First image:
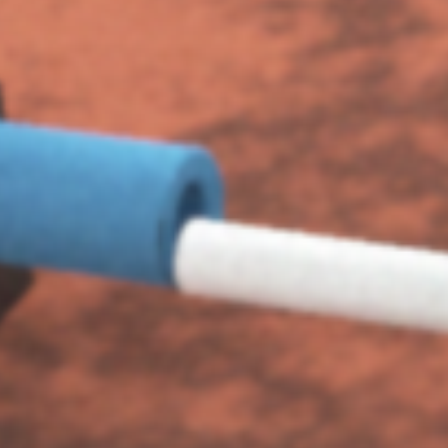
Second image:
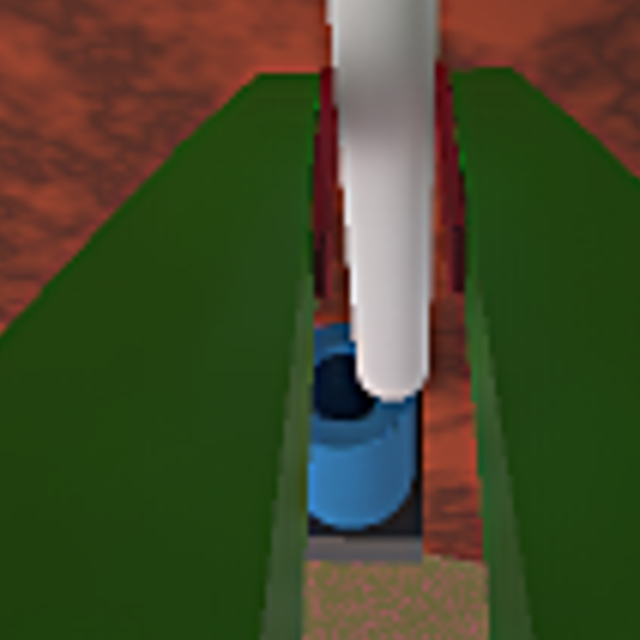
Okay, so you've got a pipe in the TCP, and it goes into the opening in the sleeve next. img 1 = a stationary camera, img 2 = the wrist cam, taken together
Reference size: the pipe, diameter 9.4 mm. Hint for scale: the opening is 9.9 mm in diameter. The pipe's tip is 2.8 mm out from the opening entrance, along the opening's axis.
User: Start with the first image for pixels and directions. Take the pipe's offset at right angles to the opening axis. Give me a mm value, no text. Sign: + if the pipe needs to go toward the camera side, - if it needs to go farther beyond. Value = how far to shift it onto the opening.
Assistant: -4.6
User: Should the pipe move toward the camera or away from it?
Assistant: away
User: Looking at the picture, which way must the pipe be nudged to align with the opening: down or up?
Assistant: Up
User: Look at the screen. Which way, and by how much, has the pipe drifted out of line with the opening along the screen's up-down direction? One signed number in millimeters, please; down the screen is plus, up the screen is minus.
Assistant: +4.9 mm
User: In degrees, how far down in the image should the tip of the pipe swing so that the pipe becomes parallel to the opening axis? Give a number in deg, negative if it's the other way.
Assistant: 0
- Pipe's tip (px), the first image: x=192, y=257
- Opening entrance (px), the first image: x=193, y=219
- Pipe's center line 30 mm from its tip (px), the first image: x=404, y=288
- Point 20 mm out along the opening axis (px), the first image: x=332, y=239
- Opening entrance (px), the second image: x=343, y=384
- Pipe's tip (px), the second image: x=392, y=366
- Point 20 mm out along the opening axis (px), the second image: x=336, y=318
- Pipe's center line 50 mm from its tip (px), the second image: x=387, y=163
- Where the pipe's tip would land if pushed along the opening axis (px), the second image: x=392, y=374
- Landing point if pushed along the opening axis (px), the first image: x=173, y=254
